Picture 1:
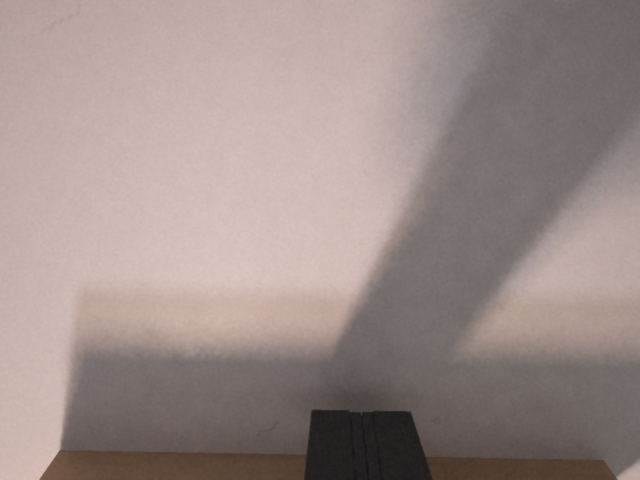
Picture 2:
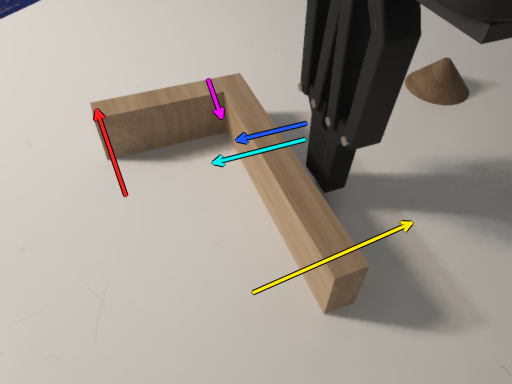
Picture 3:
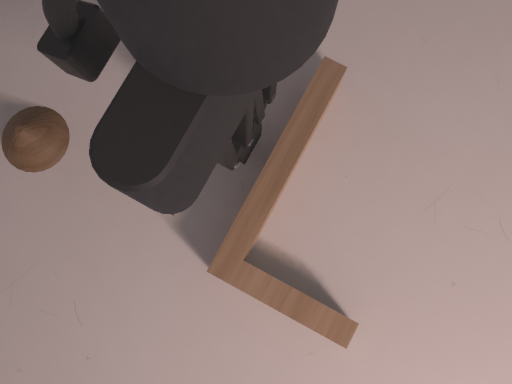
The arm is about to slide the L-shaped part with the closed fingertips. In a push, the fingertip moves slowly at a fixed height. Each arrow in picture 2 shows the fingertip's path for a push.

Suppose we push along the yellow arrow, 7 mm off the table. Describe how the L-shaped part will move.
It slides, and turns counterclockwise by about 35° (seen from above).

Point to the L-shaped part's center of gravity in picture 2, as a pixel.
(234, 153)
